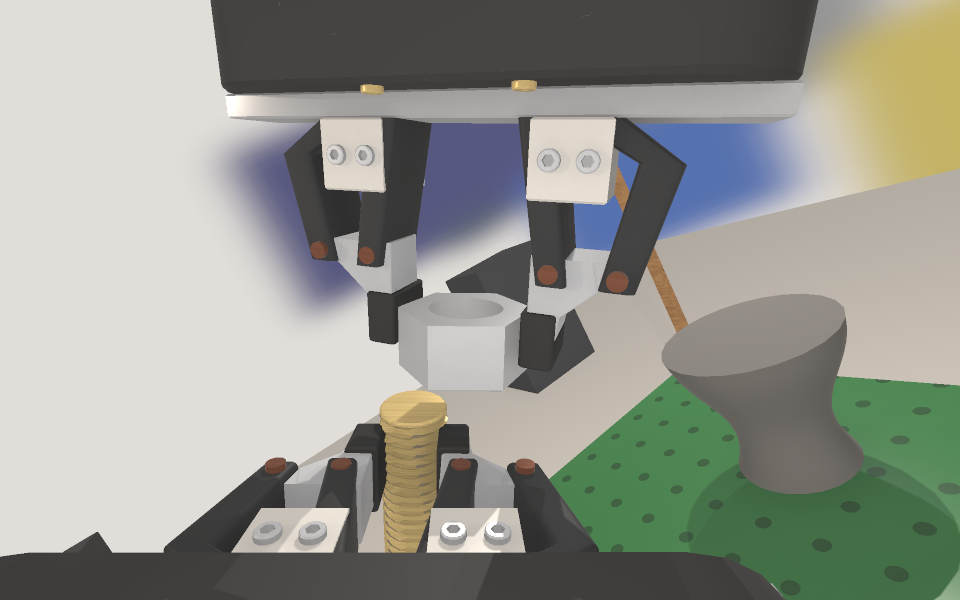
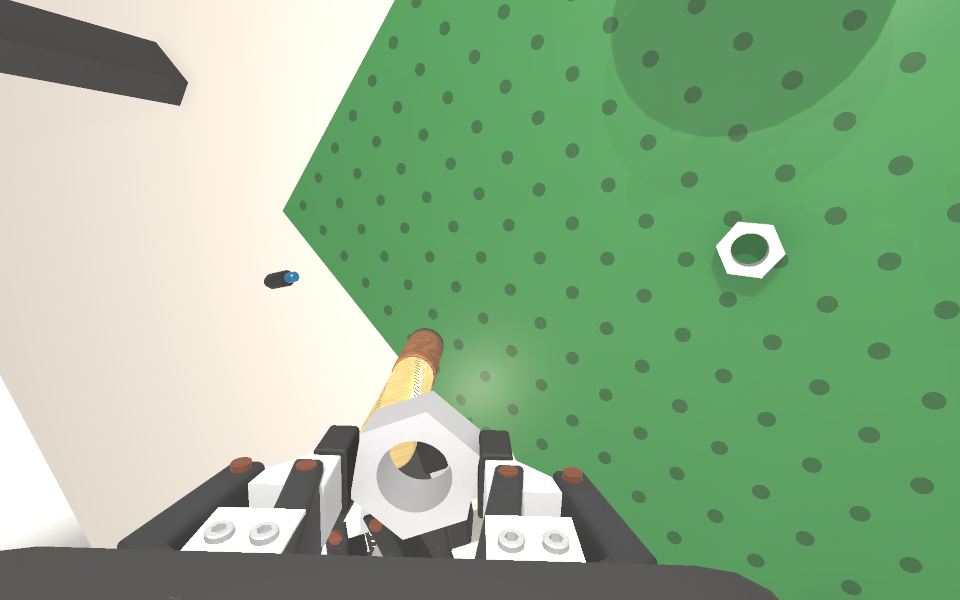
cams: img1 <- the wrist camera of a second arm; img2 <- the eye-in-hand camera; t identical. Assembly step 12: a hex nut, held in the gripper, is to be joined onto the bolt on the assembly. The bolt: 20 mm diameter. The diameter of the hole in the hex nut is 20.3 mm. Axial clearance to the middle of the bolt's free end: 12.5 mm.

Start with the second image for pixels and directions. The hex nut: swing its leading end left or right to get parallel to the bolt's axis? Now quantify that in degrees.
1° left
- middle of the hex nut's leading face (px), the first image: [465, 365]

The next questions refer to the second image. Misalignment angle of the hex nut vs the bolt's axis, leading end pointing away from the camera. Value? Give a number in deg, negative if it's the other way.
1
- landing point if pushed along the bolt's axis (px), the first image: [464, 405]
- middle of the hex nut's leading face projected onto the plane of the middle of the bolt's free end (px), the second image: [426, 429]
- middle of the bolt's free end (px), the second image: [385, 444]

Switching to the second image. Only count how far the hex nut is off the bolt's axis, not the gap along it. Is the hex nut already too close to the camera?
Yes
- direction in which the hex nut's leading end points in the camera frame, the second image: [0.02, -0.13, 0.99]
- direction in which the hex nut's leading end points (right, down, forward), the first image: [-0.02, 0.97, 0.26]

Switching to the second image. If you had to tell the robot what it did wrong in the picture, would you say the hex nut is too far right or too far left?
I'd say it's too far right.
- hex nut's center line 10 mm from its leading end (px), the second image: [417, 464]
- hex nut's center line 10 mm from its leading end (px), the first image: [465, 332]
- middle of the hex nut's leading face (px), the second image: [422, 448]
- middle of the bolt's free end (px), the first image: [413, 405]
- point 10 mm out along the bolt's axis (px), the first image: [412, 374]
